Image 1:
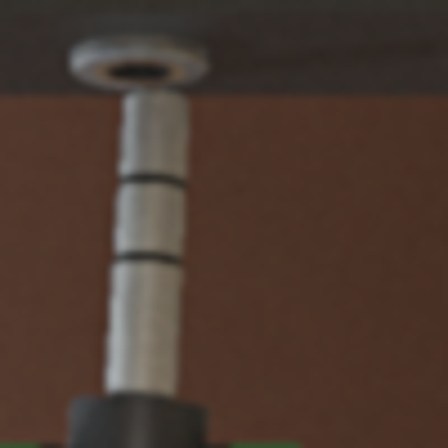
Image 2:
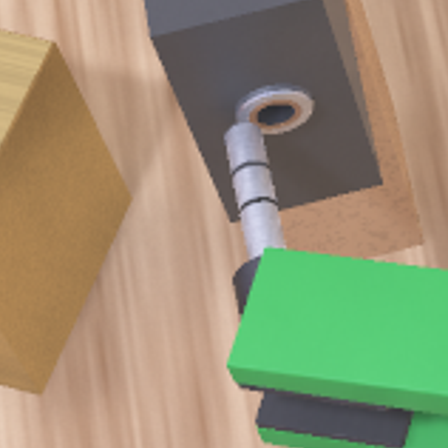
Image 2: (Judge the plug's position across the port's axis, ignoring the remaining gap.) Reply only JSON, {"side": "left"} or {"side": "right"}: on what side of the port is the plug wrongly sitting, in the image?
{"side": "left"}

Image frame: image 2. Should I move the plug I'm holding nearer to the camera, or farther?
I should move it nearer.

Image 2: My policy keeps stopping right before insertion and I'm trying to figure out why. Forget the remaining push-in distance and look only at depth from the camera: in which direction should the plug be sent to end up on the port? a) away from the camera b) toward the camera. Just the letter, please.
b

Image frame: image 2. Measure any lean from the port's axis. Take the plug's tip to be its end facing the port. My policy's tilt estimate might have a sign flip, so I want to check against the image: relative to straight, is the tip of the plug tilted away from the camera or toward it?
The tip is tilted away from the camera.

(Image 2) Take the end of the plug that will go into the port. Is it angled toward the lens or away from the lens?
Away from the lens
